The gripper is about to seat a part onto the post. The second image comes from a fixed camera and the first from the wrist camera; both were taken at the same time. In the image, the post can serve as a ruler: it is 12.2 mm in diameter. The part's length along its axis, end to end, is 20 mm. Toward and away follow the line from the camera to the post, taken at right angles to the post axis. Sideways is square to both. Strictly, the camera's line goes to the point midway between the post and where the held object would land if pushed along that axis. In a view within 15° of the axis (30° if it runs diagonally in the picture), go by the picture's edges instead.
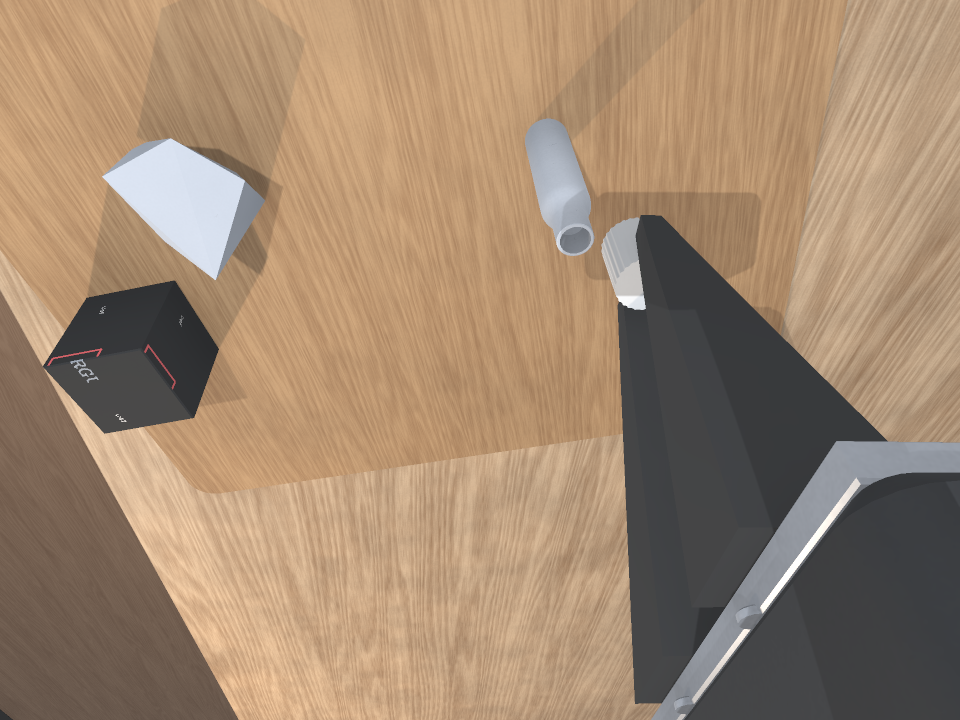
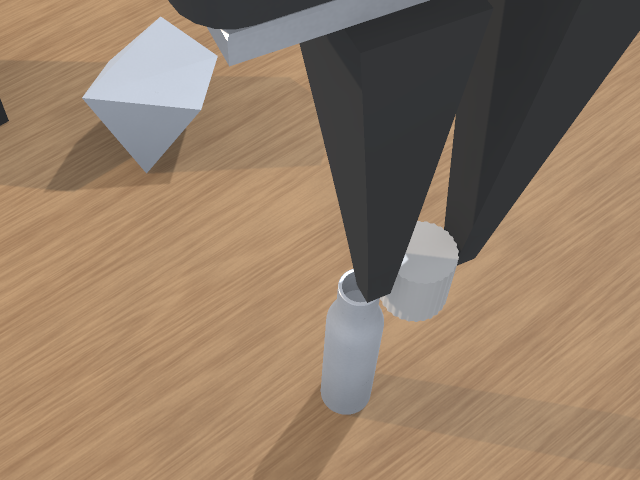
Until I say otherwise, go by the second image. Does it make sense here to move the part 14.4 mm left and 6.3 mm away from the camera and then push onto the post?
Yes. It's already straight, so go ahead.
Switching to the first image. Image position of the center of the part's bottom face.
(631, 244)
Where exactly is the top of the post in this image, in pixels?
(575, 240)
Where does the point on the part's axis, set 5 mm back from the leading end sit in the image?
(635, 253)
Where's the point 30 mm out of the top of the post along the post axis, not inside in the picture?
(591, 297)
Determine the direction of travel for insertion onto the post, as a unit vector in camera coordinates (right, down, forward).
[-0.05, -0.68, 0.73]
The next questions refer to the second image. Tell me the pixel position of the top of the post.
(359, 286)
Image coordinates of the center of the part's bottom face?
(412, 291)
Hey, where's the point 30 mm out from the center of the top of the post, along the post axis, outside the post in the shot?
(367, 228)
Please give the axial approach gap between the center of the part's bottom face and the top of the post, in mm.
13.8
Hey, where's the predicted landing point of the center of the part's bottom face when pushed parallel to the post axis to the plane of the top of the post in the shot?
(407, 315)
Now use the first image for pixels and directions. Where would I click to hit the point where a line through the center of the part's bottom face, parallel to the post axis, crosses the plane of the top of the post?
(622, 220)
